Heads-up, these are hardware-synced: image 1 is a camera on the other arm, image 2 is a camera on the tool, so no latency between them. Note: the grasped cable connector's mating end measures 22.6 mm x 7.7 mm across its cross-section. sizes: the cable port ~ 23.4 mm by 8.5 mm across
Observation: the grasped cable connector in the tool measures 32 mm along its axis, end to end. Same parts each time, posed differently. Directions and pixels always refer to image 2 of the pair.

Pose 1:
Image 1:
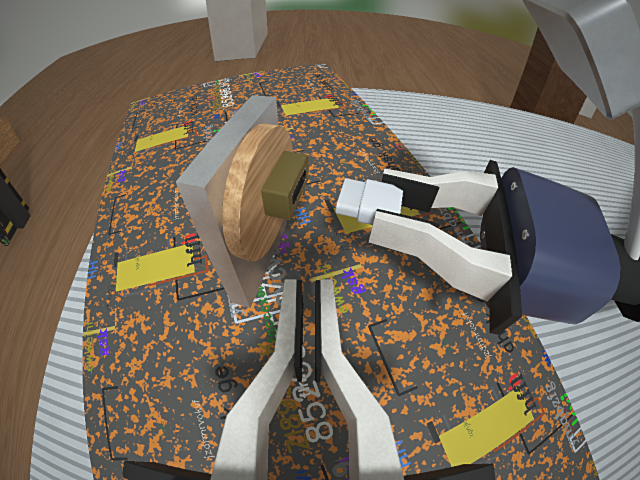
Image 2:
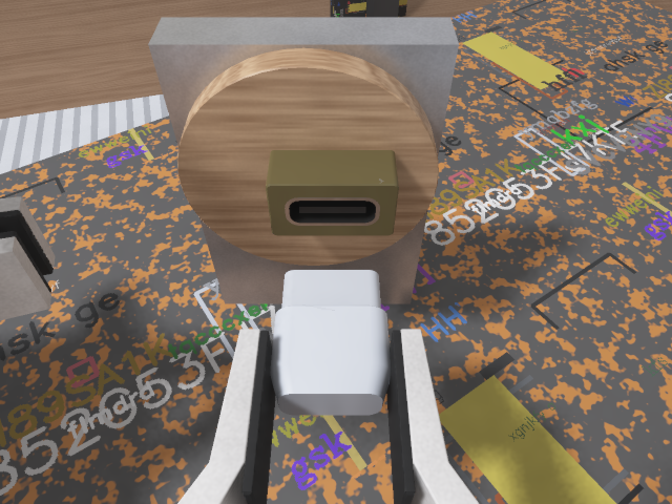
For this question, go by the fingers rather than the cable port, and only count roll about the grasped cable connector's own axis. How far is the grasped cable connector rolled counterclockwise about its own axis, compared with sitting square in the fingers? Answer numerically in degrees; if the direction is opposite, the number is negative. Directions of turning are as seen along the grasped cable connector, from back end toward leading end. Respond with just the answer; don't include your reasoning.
0
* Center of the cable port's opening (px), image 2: (332, 212)
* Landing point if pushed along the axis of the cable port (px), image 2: (332, 212)

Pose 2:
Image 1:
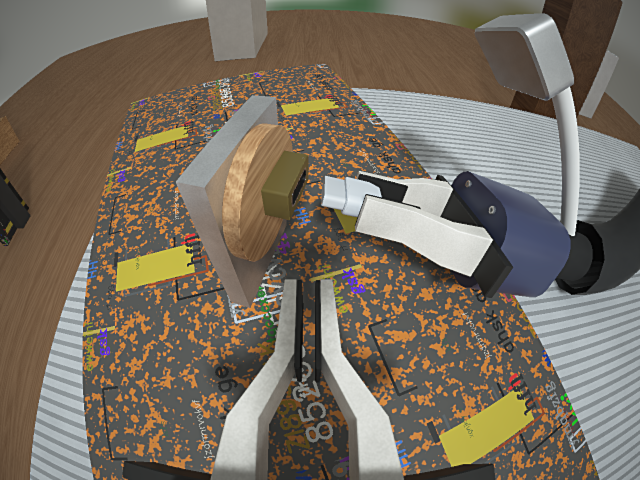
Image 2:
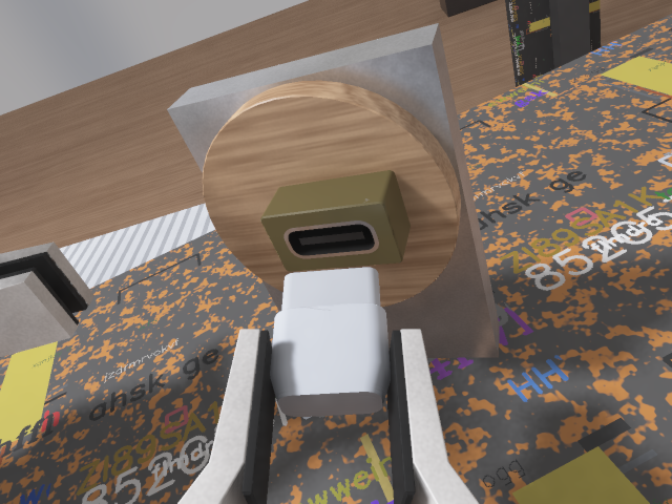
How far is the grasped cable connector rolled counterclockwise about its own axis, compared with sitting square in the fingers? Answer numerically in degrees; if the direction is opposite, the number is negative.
7
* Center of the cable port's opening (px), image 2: (330, 240)
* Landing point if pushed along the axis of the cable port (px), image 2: (344, 245)

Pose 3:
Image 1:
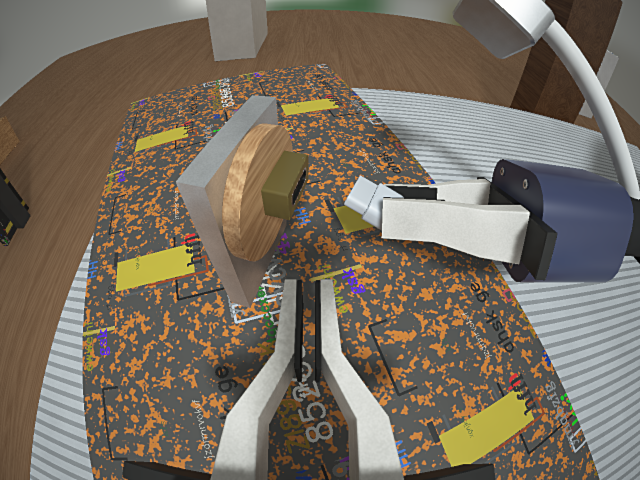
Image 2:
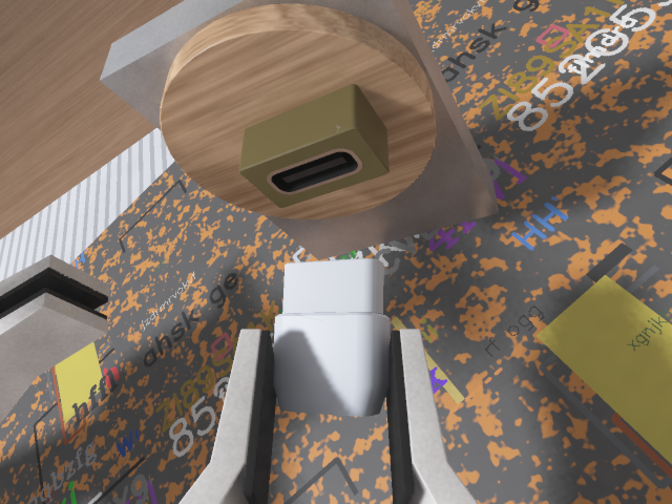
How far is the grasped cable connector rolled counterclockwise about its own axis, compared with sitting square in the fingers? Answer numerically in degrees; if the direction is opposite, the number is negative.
24
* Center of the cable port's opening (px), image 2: (313, 172)
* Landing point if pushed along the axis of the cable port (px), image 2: (334, 165)

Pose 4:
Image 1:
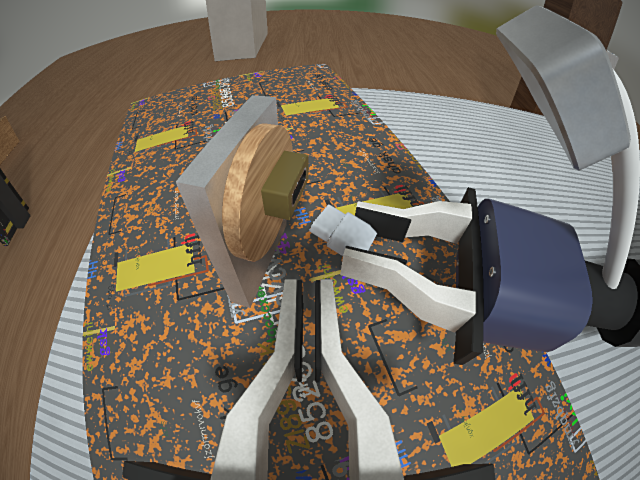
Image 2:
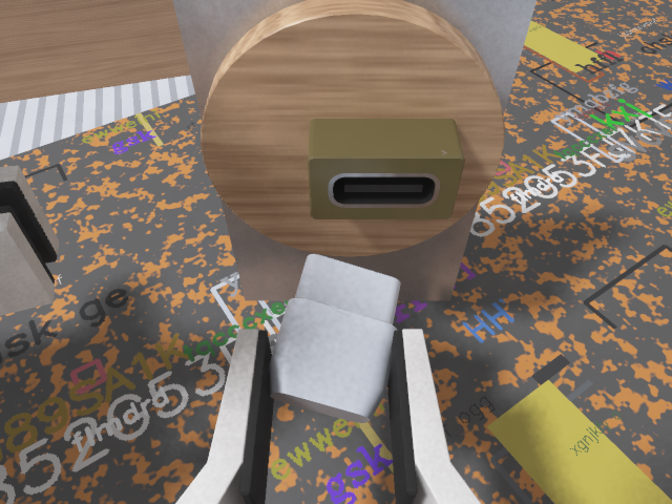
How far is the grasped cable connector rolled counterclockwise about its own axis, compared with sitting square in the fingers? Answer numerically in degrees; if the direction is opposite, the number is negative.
-12
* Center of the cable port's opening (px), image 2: (383, 190)
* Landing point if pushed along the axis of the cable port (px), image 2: (352, 230)

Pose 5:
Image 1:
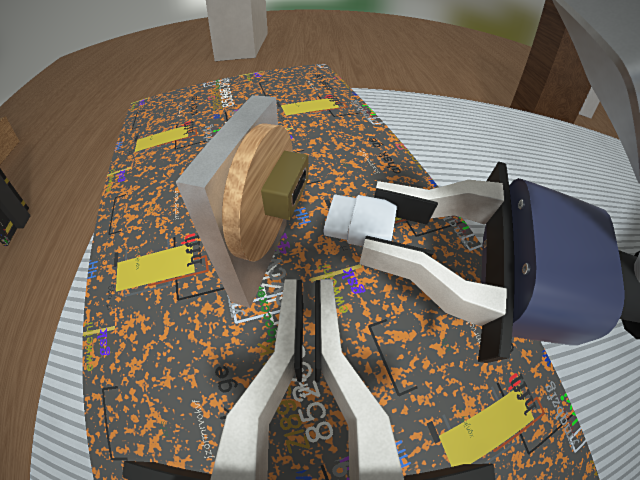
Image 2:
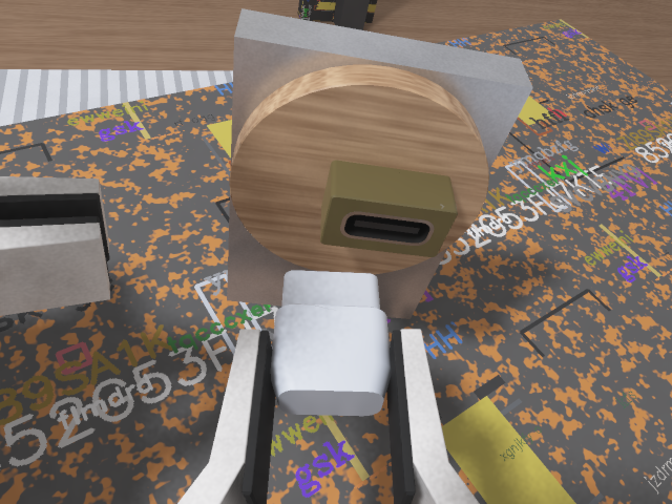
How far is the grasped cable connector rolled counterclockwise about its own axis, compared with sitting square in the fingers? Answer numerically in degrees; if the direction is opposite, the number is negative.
-4
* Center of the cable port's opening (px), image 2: (387, 229)
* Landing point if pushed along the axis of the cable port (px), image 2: (331, 219)
